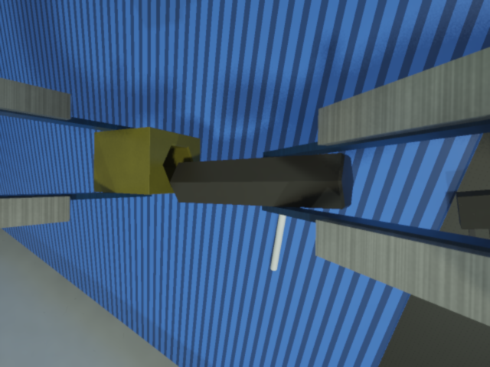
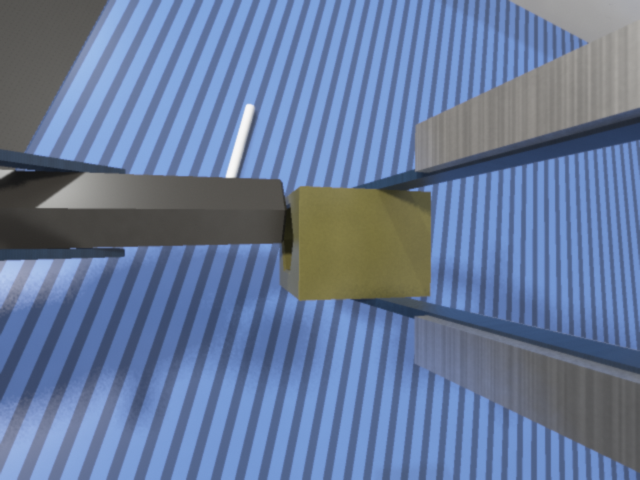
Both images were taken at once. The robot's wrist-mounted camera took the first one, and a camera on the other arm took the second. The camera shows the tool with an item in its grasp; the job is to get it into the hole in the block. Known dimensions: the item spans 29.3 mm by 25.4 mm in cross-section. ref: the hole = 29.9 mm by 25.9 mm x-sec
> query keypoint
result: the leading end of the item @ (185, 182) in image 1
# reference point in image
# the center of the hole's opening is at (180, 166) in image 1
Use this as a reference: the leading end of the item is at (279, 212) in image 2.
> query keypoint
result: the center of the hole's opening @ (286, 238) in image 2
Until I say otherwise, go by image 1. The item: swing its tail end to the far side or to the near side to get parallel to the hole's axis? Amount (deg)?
far side, 4 degrees

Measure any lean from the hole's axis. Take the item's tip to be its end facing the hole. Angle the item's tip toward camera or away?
toward

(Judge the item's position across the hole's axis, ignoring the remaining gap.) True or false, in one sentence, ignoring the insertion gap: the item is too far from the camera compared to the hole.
True, it is too far from the camera.

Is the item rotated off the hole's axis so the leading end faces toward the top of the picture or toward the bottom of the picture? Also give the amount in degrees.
down, 2 degrees

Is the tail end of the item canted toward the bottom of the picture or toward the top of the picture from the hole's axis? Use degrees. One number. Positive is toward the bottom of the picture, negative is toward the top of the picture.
-2
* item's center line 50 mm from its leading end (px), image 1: (250, 182)
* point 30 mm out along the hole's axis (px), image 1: (218, 165)
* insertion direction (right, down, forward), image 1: [-0.89, -0.02, 0.46]
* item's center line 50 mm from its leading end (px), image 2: (147, 212)
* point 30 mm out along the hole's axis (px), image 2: (210, 238)
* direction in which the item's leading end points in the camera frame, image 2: [0.95, -0.02, 0.31]
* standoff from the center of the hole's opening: 0.3 cm
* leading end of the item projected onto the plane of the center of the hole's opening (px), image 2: (286, 212)
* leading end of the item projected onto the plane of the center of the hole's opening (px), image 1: (182, 182)
